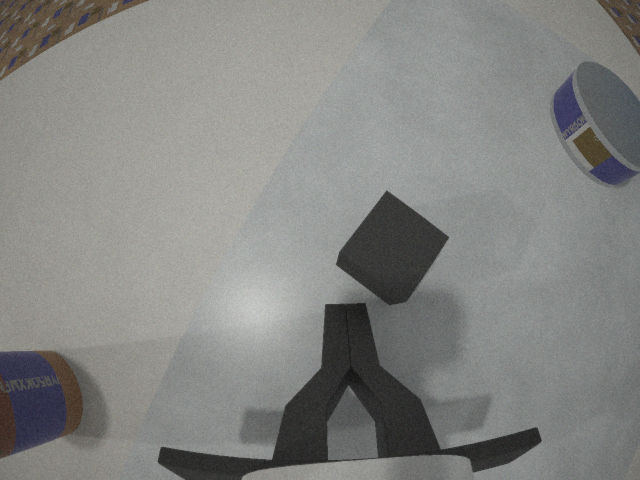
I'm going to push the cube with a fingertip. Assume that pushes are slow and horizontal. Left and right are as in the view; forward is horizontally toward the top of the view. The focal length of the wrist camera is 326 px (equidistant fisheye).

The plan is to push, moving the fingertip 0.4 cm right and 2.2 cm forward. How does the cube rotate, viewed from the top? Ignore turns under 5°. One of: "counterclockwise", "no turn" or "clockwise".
clockwise

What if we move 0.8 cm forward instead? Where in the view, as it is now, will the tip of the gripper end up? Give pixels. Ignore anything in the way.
[344, 297]
